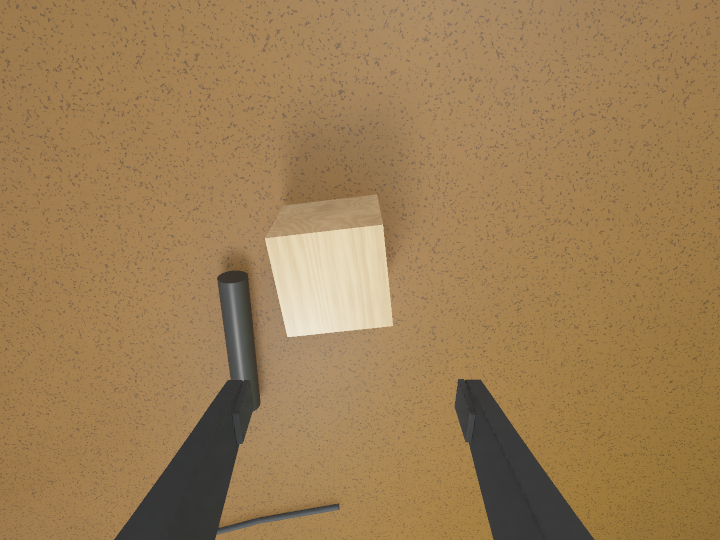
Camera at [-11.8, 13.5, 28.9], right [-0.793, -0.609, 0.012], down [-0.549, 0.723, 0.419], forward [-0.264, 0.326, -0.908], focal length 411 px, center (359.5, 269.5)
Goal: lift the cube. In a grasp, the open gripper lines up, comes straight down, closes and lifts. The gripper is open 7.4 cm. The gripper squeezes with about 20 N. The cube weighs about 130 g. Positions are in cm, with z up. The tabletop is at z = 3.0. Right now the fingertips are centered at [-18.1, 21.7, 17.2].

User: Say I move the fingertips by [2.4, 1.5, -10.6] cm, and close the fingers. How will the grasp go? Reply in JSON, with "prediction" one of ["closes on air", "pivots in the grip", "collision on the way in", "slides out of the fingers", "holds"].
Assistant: {"prediction": "collision on the way in"}

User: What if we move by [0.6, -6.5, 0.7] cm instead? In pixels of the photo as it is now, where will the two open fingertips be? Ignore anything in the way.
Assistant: [346, 259] and [598, 259]

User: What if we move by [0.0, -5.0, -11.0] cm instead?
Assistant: [343, 202] and [473, 203]

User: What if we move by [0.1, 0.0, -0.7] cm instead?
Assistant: [253, 379] and [449, 378]

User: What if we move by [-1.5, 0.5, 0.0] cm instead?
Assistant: [280, 421] and [476, 420]

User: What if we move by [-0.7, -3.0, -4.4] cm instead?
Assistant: [324, 289] and [492, 289]

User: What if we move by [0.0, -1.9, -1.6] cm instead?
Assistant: [288, 333] and [481, 332]

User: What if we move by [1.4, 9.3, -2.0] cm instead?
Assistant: [132, 473] and [289, 472]
